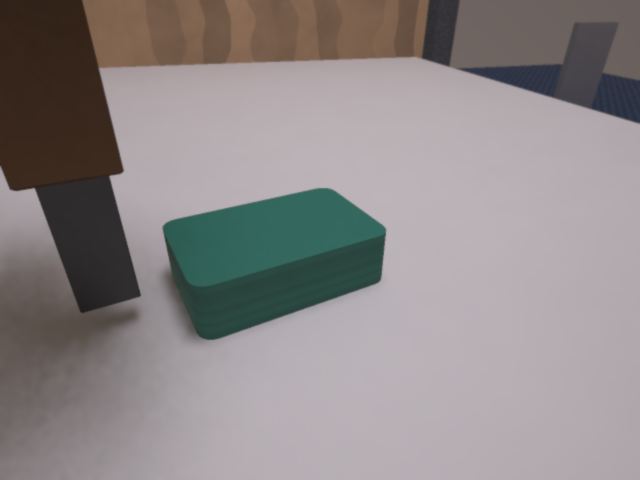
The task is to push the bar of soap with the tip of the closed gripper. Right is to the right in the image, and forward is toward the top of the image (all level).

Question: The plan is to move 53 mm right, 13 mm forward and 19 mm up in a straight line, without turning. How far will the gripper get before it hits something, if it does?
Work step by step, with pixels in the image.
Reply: Path of the gripper's tip: (111, 300) to (264, 234)
Height above the table: 10 mm to 29 mm
After 16 mm, a finger hits the bar of soap at (179, 260).
Answer: About 16 mm
